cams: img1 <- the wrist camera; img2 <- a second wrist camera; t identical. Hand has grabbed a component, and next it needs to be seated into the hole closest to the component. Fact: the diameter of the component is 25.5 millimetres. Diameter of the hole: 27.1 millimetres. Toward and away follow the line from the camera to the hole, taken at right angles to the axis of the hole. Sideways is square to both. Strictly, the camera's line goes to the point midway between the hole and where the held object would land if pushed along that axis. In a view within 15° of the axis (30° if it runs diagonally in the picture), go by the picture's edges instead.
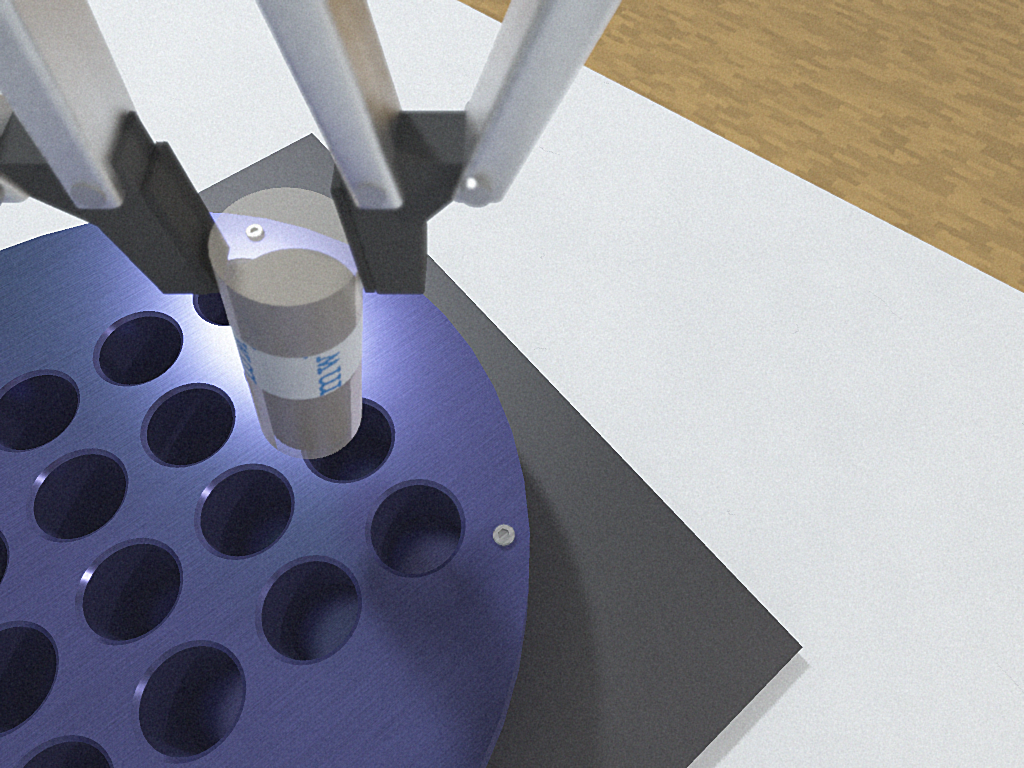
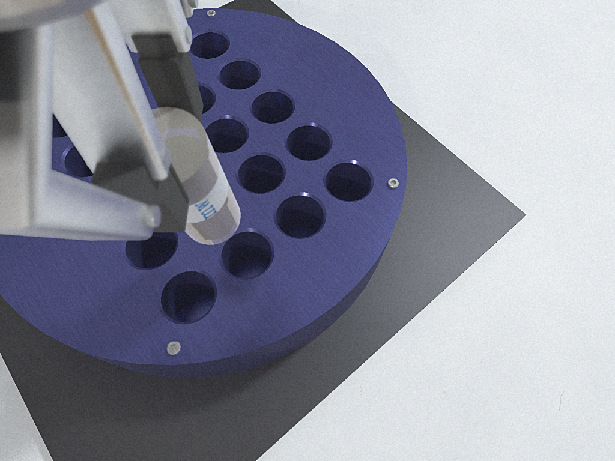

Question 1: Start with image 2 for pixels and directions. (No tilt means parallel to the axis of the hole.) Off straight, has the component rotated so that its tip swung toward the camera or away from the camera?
Away from the camera
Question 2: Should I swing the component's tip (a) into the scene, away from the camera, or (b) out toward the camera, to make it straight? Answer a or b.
b
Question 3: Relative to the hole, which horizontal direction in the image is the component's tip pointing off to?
Right
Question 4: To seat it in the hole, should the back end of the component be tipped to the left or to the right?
right
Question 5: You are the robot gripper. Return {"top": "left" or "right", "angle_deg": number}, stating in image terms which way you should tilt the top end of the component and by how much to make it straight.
{"top": "right", "angle_deg": 4.1}
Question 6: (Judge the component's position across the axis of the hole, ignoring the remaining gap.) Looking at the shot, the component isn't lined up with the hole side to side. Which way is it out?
Left
